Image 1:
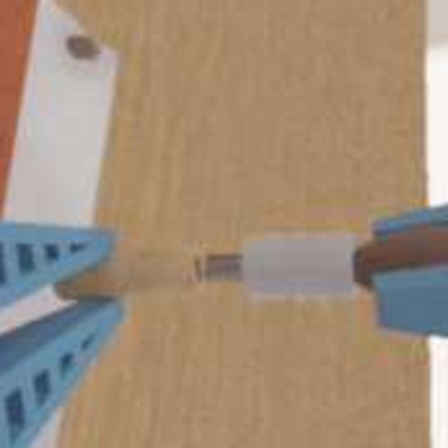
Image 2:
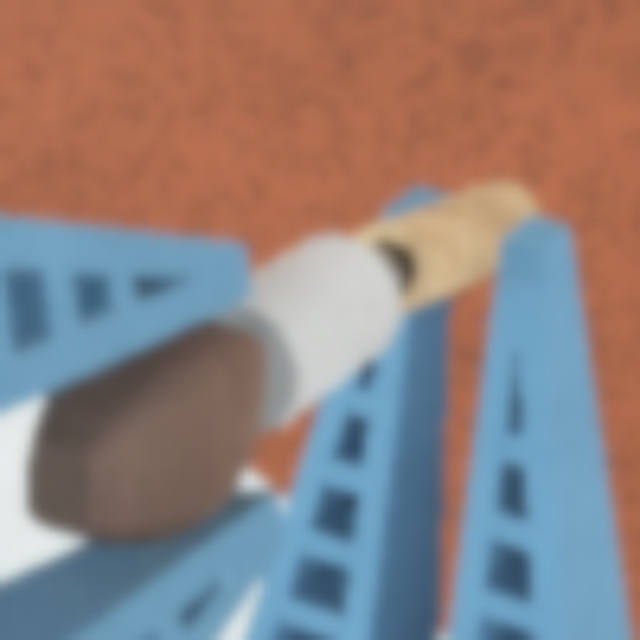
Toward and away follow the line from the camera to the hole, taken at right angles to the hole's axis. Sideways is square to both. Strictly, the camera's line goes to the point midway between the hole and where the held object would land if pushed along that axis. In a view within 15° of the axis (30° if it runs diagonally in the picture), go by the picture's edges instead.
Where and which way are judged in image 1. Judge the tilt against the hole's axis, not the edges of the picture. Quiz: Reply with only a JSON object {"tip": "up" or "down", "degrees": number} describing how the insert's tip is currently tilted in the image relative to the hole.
{"tip": "up", "degrees": 3}
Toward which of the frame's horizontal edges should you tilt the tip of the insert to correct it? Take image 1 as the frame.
Toward the bottom edge
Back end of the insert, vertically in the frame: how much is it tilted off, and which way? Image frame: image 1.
3°, down
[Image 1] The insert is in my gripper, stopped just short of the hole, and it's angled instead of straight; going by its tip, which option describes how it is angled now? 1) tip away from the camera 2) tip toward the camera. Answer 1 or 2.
1
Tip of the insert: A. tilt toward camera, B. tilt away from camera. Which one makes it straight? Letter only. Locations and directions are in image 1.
A
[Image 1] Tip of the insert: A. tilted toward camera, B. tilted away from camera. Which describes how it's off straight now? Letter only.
B
